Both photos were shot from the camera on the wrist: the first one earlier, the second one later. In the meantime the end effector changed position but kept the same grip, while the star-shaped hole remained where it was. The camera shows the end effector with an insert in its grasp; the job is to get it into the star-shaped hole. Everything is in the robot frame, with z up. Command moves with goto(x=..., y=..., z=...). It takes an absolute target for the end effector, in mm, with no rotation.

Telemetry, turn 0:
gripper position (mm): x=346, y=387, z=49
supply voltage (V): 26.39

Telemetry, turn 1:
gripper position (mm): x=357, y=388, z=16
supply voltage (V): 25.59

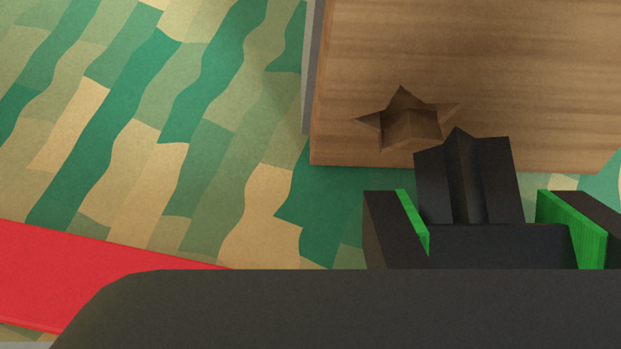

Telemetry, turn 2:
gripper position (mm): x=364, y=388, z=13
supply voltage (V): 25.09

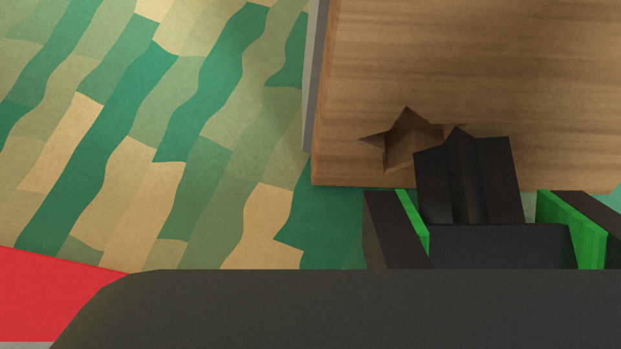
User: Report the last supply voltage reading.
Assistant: 25.09 V
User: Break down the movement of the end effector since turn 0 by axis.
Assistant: x=18, y=1, z=-36
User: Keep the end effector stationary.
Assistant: goto(x=364, y=388, z=13)
